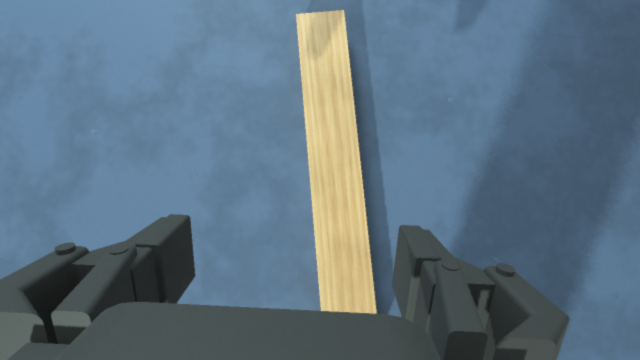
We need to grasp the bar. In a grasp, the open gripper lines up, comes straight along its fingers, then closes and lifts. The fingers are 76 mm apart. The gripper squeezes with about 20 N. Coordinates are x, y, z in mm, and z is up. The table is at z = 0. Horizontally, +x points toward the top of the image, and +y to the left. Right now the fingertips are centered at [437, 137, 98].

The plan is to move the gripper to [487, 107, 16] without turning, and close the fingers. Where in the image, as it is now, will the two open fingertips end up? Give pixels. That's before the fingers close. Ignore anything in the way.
[293, 161] and [409, 166]

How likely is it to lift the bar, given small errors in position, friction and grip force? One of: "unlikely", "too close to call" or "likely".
likely

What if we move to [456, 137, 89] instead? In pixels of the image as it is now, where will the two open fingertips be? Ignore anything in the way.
[204, 200] and [388, 208]

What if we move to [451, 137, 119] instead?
[169, 207] and [408, 218]

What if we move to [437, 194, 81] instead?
[79, 244] and [253, 252]

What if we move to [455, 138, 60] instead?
[223, 206] and [374, 213]

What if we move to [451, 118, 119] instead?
[229, 206] and [468, 217]

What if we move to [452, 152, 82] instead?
[177, 209] and [351, 217]
